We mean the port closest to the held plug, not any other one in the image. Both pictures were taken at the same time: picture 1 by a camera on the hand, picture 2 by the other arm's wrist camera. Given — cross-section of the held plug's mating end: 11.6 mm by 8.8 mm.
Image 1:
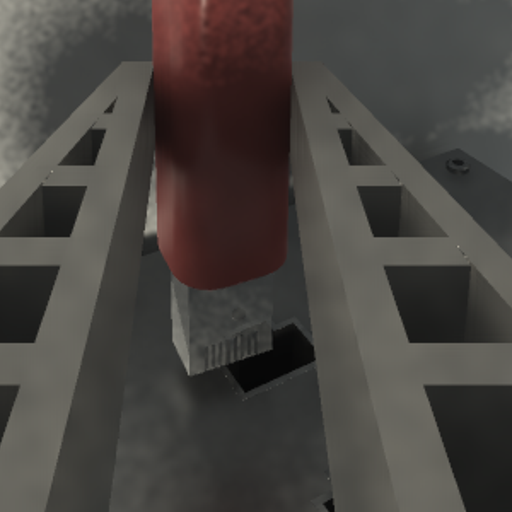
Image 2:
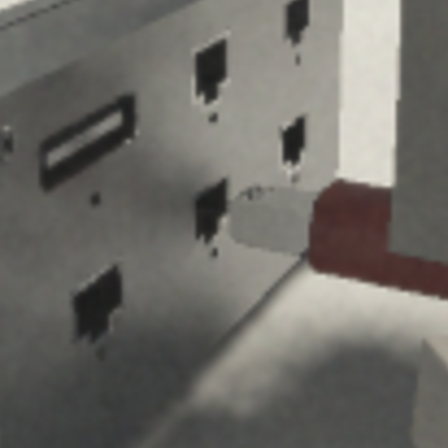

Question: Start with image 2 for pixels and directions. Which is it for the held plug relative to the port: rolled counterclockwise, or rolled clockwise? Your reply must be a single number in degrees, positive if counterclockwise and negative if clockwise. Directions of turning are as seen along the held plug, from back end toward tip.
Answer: -6
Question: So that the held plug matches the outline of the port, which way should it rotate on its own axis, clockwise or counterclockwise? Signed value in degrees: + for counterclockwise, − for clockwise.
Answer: 6
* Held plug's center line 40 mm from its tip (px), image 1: (221, 71)
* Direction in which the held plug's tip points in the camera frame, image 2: [-0.85, -0.16, 0.51]
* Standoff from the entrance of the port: 2.5 mm
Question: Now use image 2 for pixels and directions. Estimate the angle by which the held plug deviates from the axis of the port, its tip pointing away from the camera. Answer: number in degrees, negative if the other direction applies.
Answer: 0
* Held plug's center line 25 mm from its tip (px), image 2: (381, 235)
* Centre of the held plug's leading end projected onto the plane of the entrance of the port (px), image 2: (228, 205)
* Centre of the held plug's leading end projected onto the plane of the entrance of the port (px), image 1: (221, 361)
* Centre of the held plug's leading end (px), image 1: (221, 346)
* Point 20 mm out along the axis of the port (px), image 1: (273, 228)
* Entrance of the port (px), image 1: (270, 356)
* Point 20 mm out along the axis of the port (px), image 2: (325, 229)
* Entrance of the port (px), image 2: (212, 206)
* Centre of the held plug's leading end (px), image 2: (242, 208)
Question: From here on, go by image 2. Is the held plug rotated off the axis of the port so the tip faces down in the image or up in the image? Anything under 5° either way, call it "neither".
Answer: neither
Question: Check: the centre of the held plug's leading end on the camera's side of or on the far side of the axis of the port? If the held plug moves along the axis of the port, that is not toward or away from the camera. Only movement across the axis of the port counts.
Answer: Far side
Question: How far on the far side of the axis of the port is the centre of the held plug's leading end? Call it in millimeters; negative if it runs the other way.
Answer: 6.6
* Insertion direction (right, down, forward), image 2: [-0.85, -0.16, 0.51]
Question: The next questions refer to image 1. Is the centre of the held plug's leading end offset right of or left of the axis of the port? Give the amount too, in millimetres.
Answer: Left, 6.5 mm
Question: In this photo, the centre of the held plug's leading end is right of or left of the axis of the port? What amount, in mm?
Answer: Left, 6.5 mm
